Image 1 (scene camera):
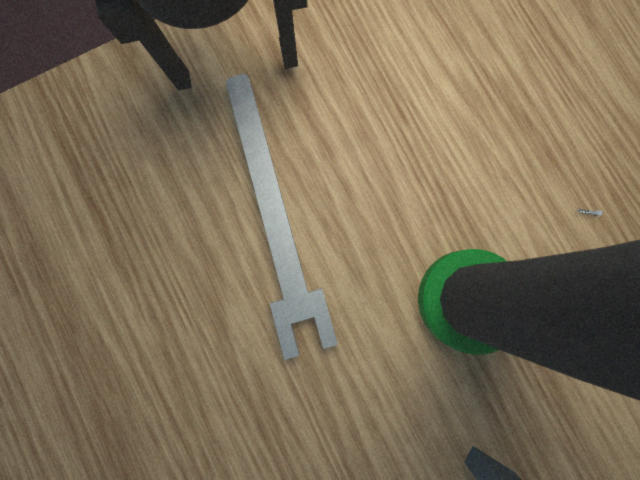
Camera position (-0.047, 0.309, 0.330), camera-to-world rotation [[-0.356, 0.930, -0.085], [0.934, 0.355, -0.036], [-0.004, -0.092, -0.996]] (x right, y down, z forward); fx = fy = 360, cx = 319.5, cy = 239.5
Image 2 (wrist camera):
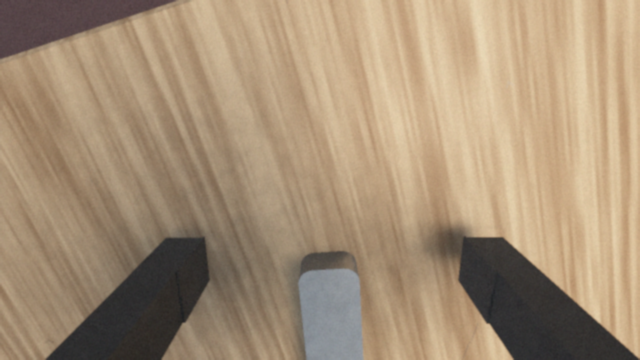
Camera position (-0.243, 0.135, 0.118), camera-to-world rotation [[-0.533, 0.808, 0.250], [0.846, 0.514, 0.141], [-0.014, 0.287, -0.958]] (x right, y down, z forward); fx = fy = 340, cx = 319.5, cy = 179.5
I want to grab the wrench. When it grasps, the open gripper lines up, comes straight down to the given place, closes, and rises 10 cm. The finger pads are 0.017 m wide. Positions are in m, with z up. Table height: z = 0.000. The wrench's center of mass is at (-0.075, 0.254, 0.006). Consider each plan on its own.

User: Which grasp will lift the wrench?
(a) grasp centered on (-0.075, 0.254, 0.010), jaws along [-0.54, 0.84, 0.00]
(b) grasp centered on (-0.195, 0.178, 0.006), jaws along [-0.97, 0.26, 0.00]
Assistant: (a)
